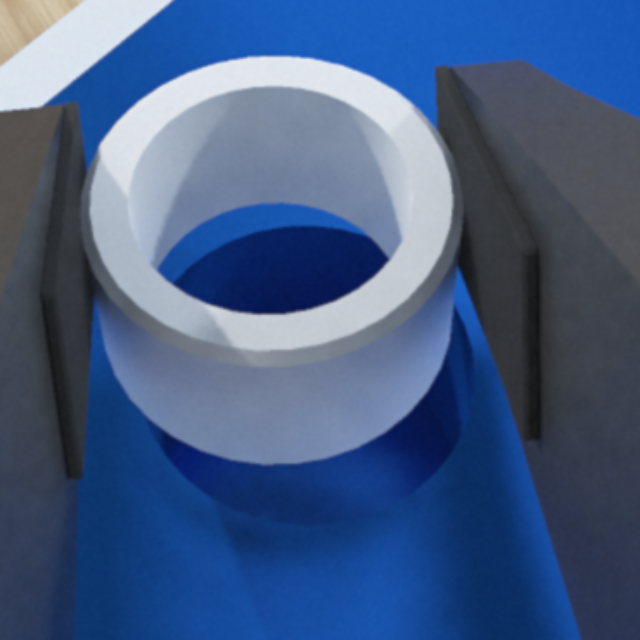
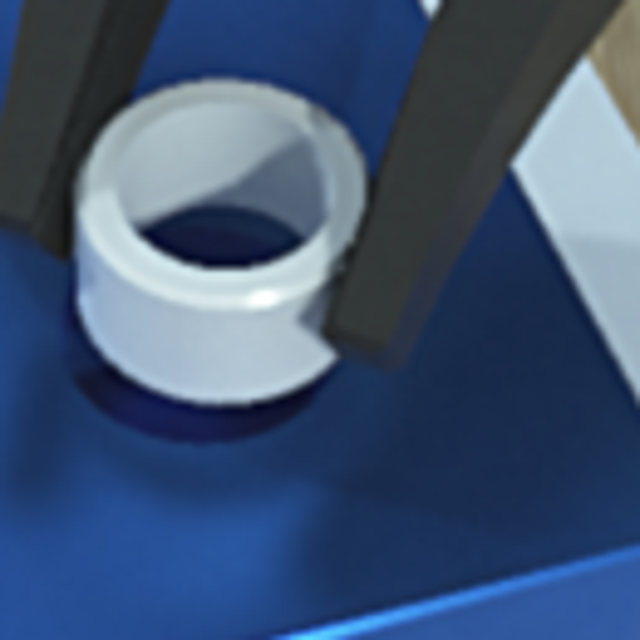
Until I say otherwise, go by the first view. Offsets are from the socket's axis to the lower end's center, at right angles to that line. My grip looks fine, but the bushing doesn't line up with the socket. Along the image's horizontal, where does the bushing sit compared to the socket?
To the left of it.
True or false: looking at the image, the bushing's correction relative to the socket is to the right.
True
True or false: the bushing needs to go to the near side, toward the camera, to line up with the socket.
True
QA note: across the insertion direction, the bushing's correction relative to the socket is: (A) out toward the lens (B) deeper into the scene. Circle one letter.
A
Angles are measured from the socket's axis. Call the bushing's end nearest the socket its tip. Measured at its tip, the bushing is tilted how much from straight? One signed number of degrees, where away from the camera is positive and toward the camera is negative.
-3°
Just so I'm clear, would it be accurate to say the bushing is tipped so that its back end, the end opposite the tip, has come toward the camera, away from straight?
No
